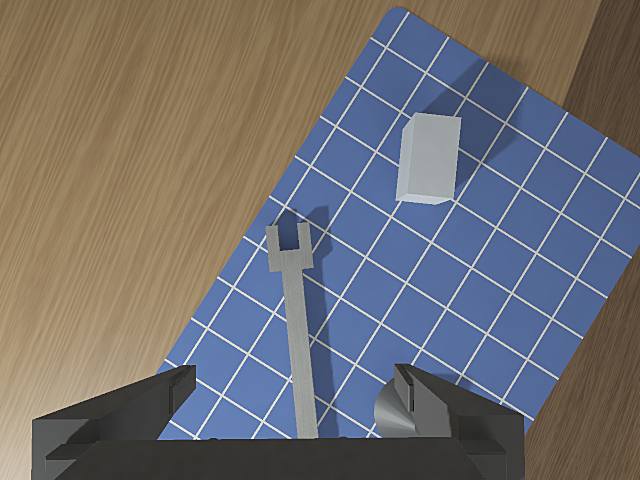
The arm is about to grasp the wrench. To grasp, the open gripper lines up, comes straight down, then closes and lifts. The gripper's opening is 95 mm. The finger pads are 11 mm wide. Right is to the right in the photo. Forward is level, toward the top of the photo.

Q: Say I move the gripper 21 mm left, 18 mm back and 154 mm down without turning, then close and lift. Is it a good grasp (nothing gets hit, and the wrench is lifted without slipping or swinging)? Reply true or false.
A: true

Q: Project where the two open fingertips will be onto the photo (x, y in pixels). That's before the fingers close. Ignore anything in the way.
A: [236, 327] and [332, 327]

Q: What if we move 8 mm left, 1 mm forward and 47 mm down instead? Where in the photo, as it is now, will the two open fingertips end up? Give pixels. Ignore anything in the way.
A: [212, 342] and [361, 341]

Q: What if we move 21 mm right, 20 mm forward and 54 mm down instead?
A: [261, 311] and [405, 310]

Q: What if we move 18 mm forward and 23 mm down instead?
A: [212, 326] and [383, 325]

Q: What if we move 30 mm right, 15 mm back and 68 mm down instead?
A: [276, 356] and [411, 355]

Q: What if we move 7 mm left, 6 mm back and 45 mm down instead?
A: [213, 355] and [365, 354]

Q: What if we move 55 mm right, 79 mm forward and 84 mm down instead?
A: [313, 224] and [436, 224]

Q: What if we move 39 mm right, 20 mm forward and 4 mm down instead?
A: [278, 331] and [468, 330]

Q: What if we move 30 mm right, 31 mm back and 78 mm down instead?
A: [278, 373] and [407, 372]
